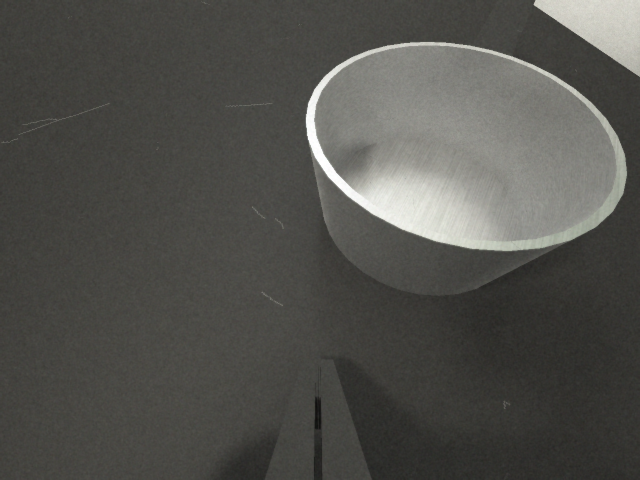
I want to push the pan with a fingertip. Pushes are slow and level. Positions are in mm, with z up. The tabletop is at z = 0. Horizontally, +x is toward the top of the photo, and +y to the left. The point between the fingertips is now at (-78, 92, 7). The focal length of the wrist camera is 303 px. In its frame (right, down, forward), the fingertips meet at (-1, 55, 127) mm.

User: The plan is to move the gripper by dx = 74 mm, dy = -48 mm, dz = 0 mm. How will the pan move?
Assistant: It slides along with almost no turn.
